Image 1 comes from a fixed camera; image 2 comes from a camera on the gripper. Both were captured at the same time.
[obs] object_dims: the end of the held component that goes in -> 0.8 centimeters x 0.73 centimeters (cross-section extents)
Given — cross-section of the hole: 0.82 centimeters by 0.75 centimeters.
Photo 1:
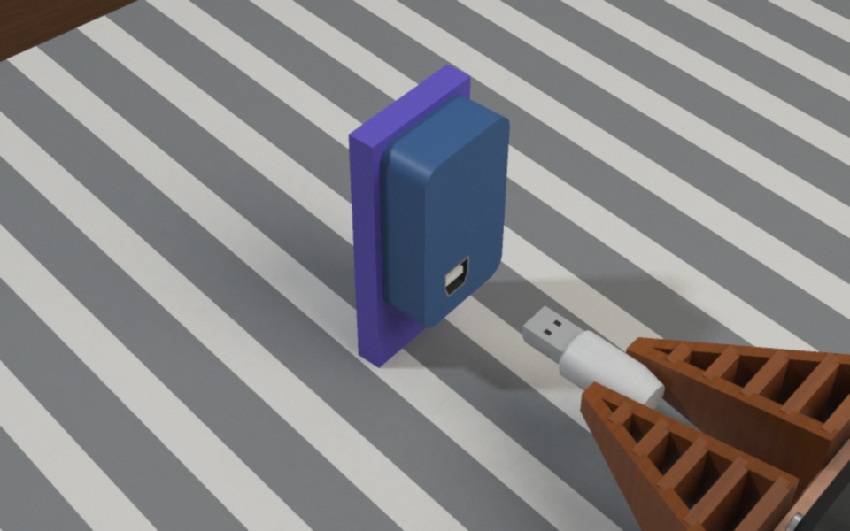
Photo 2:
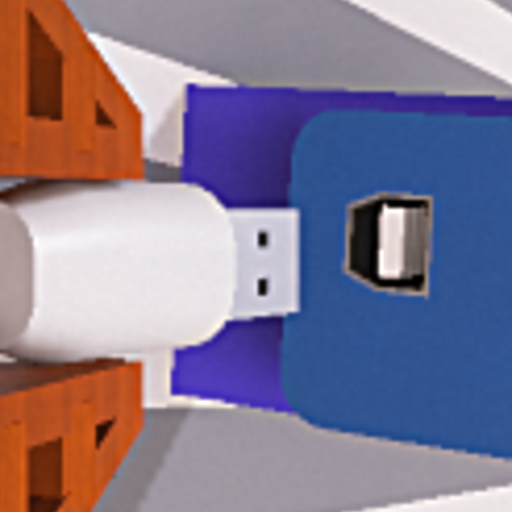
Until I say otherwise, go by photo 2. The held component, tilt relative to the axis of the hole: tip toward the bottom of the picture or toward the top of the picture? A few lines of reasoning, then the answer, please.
Tip at (259, 260)
30 mm back along its center line: (24, 273)
If it were straight, that would be at (34, 288)
The difference has a component of 16.9 px toward the top of the picture
At about 15.73 px/mm, that's 16.9 / 15.73 = 1.1 mm
Its rear end leans asin(1.1 / 30) = 2° that way, so its tip points toward the bottom of the picture
Final answer: down

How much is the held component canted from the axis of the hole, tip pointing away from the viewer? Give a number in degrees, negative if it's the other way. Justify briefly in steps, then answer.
If it were straight, the held component would be seen about 29° from end-on
It's seen about 30° from end-on
Its rear end leans 30 - 29 = 1° away from the viewer, so its tip points toward the viewer
Final answer: -1

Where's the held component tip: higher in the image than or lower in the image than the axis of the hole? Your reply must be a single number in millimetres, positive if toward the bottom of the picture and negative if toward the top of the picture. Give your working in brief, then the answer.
Tip at (259, 260), hole at (387, 242)
Gap along the axis ≈ 22.6 mm
Pushed straight in, it lands at (375, 245)
Its miss has a component of 1.0 px toward the bottom of the picture
Scale that way ≈ 10.87 px/mm
Offset = 1.0 / 10.87 = 0.1 mm
Final answer: 0.1

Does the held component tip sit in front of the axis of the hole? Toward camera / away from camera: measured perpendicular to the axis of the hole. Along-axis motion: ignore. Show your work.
Photo 2: tip at (259, 260), hole at (387, 242)
Photo 1: tip at (532, 325), hole at (456, 277)
Let g be the gap along the axis, d the offset away from photo 2's camera, and s the offset downward in photo 2
s ≈ 0.1 mm
In photo 2 it looks 10.3 mm out along the axis: 0.4 g + 0.91 d = 10.3
In photo 1 it looks 20.8 mm out along the axis: 0.9 g + 0.39 d + 0.2 s = 20.8
Solving: g = 22.5 mm, d = 1.4 mm
Final answer: no

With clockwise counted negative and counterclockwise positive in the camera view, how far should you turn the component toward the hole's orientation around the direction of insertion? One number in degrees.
-4°

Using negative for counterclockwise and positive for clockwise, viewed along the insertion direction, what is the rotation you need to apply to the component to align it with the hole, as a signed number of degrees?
+4°
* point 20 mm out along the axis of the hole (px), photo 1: (523, 317)
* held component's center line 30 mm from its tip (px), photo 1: (637, 393)
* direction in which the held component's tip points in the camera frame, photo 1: [-0.74, -0.49, 0.45]
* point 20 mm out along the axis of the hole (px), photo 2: (287, 255)
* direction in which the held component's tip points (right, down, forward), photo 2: [0.54, 0.00, 0.84]
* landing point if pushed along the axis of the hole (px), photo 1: (457, 280)

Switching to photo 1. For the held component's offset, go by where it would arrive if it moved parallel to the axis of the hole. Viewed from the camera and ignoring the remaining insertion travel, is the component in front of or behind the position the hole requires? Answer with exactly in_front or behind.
behind
